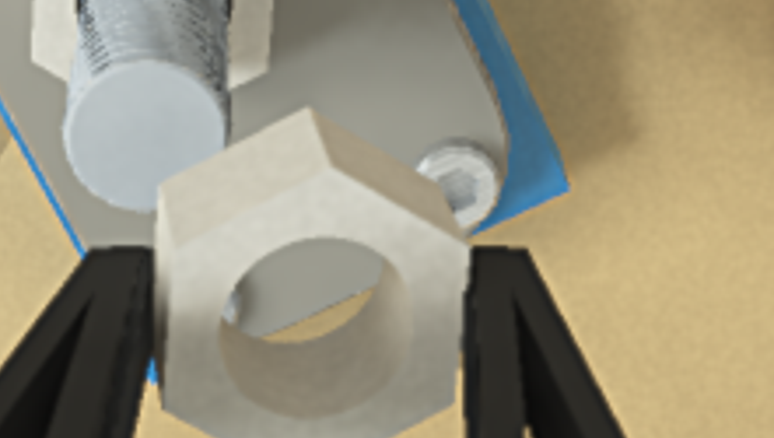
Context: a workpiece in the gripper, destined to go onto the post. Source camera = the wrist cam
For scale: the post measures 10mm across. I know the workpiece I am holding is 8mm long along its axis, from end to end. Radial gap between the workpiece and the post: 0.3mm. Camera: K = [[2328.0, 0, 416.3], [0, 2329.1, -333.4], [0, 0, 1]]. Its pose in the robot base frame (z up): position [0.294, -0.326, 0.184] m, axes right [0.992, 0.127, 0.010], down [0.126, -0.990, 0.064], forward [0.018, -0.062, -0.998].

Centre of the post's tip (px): (147, 138)
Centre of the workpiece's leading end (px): (293, 257)
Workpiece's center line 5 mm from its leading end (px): (307, 297)
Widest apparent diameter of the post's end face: 164 px
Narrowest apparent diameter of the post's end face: 150 px
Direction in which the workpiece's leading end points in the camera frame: [-0.20, -0.21, 0.96]
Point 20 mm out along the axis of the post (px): (138, 308)
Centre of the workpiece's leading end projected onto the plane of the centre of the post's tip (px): (290, 212)
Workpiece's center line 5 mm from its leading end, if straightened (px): (297, 300)
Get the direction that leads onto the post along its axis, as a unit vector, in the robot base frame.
[-0.10, 0.16, -0.98]
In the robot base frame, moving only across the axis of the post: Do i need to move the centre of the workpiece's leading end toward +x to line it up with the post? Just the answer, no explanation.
No
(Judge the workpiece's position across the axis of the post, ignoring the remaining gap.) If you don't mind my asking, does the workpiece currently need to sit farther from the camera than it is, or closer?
closer
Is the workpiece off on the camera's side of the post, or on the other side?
the other side
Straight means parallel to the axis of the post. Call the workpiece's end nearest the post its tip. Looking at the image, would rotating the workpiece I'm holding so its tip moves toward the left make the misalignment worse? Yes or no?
Yes
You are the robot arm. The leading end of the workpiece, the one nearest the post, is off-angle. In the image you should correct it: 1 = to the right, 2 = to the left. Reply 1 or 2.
1
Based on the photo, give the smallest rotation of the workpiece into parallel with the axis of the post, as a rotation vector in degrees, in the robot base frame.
[2, -6, -1]
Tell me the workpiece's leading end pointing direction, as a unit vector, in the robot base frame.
[-0.21, 0.12, -0.97]
